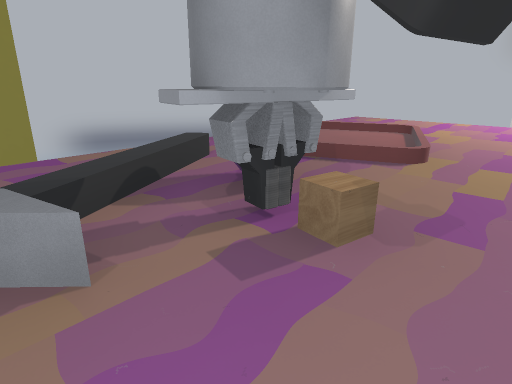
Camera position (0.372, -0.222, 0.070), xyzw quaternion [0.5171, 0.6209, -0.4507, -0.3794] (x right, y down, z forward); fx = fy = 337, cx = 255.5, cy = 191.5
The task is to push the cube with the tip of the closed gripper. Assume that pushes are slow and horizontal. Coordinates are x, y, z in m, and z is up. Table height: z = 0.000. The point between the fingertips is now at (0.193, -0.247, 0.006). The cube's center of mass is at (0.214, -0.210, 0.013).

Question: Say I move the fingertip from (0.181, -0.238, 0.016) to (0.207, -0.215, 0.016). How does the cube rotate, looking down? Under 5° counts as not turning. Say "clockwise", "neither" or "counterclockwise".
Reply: neither
